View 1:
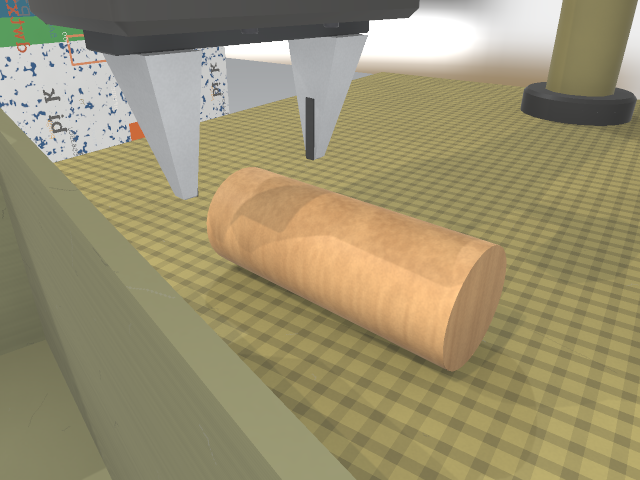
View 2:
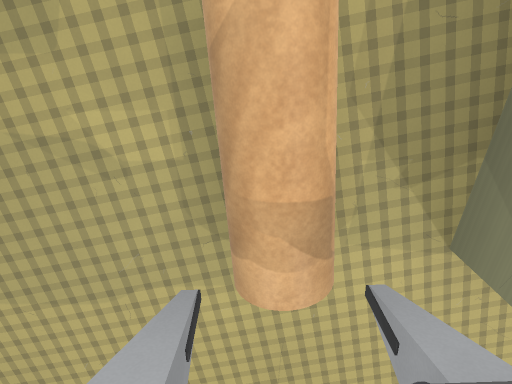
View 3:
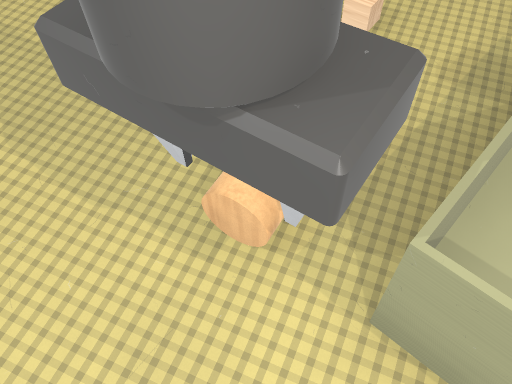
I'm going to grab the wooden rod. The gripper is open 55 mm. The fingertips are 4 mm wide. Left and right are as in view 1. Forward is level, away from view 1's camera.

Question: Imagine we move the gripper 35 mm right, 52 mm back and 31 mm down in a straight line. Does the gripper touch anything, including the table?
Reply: Yes
